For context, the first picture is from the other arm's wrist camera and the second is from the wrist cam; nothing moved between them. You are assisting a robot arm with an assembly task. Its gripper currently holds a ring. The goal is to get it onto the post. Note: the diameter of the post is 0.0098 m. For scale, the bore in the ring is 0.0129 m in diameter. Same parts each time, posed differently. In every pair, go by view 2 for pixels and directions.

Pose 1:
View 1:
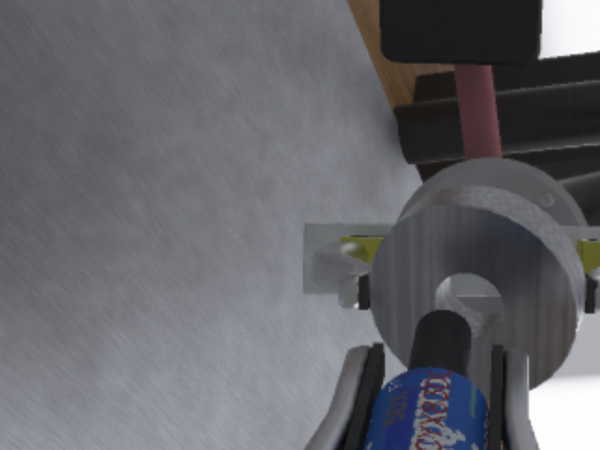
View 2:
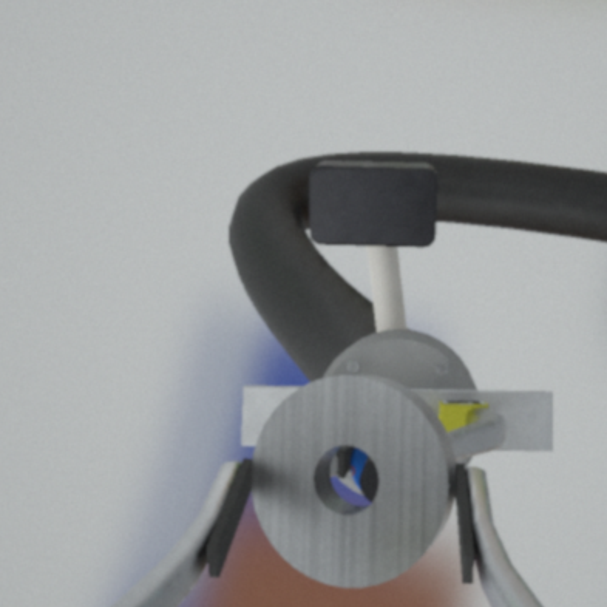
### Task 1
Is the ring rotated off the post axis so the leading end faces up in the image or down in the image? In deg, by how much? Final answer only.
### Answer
0°

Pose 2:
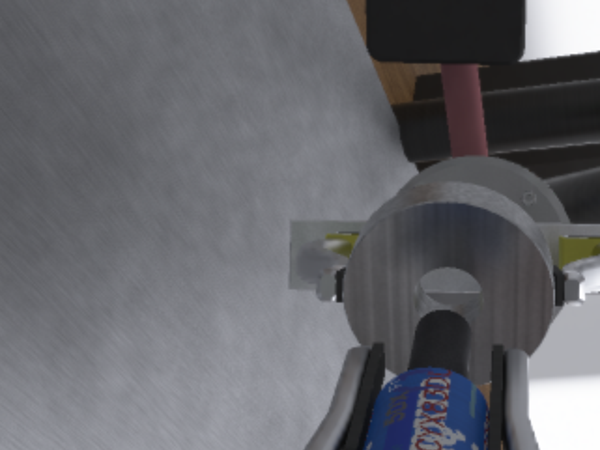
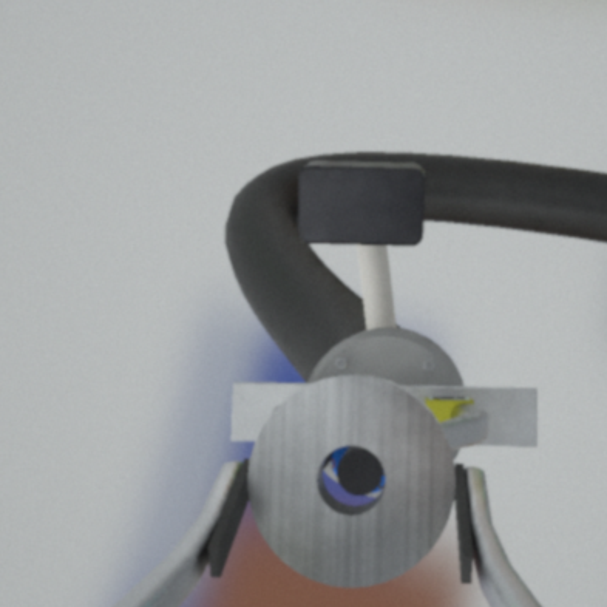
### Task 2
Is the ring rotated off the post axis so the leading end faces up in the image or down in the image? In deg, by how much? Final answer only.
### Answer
0°

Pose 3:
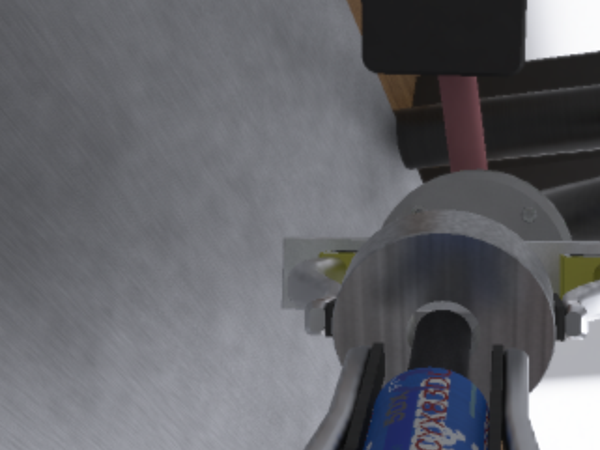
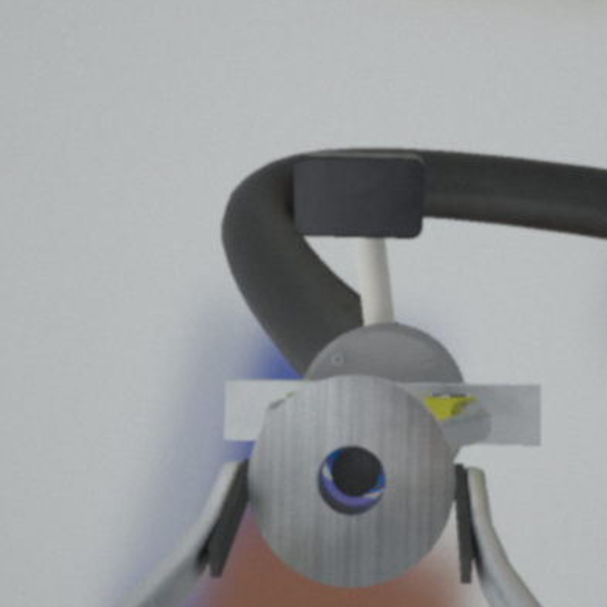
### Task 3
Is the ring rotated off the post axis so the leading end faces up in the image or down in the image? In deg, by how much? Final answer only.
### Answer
0°
